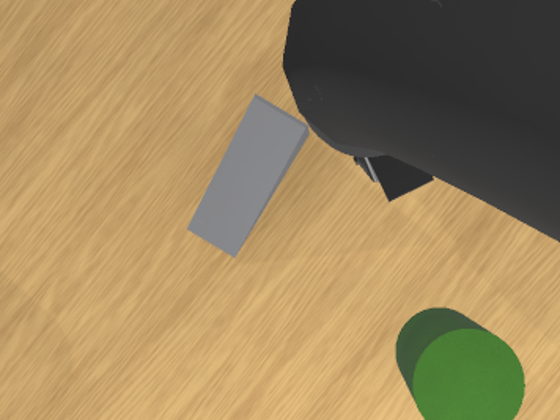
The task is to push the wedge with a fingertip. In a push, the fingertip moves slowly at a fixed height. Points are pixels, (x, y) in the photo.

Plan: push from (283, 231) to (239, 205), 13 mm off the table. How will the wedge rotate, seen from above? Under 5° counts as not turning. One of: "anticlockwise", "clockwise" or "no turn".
clockwise
